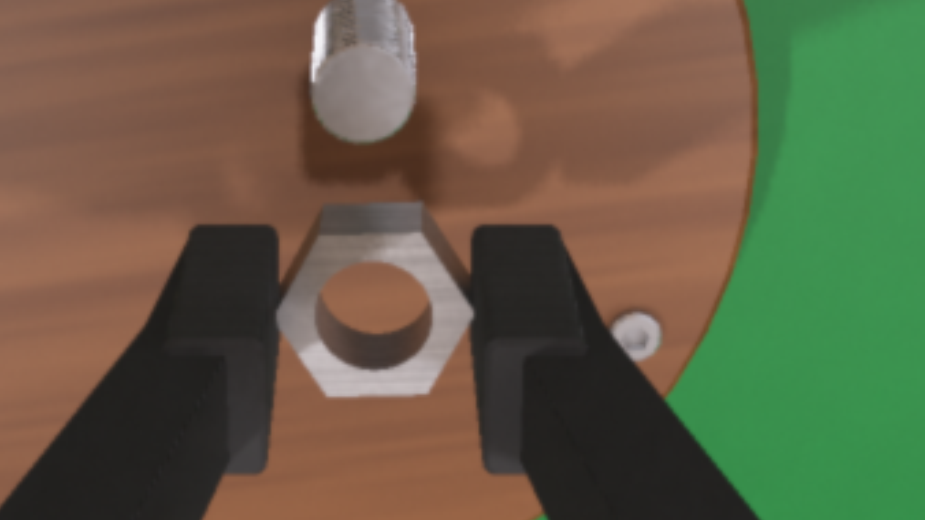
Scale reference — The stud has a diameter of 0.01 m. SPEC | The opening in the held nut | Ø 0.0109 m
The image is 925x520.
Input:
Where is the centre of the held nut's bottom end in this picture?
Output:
[376, 281]
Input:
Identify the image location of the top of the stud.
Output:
[363, 95]
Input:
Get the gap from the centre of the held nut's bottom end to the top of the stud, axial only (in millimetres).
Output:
2.3
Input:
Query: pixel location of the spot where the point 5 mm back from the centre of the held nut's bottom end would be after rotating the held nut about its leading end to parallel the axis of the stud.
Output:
[376, 301]
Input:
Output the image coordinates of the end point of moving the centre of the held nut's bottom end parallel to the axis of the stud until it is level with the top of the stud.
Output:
[376, 272]
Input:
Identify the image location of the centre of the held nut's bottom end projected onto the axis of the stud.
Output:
[362, 102]
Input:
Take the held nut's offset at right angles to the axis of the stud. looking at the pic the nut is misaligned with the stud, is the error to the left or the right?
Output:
to the right
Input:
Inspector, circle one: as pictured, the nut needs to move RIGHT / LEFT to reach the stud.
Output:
Left
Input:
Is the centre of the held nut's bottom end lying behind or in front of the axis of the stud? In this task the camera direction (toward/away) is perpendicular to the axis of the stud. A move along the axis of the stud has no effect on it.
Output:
Behind
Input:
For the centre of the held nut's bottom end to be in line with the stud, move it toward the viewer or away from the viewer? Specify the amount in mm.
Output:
17.7 mm toward
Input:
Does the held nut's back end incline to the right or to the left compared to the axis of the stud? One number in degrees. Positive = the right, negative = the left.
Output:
-2
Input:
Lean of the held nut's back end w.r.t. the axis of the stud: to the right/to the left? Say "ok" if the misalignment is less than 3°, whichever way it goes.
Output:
ok
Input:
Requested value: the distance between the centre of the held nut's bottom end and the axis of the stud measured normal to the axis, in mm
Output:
17.7
